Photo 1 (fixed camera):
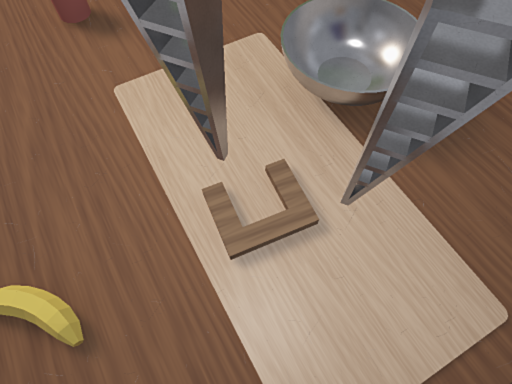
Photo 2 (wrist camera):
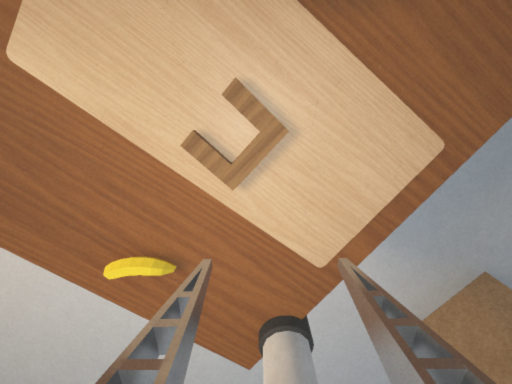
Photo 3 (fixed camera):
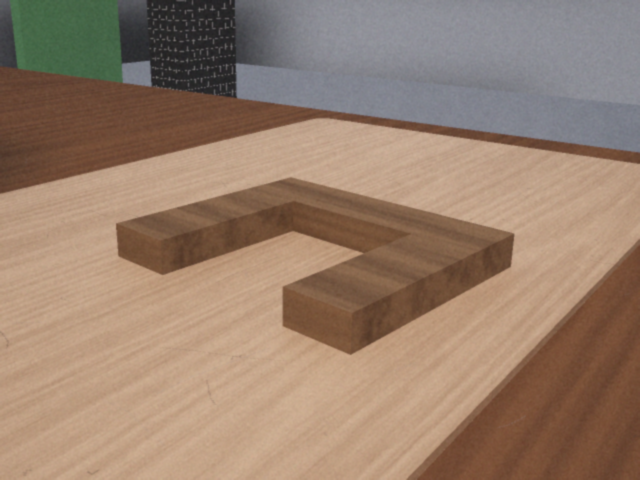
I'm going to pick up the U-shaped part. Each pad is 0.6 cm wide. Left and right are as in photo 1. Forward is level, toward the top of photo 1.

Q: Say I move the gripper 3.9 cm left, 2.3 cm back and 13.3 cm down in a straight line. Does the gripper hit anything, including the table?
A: No.
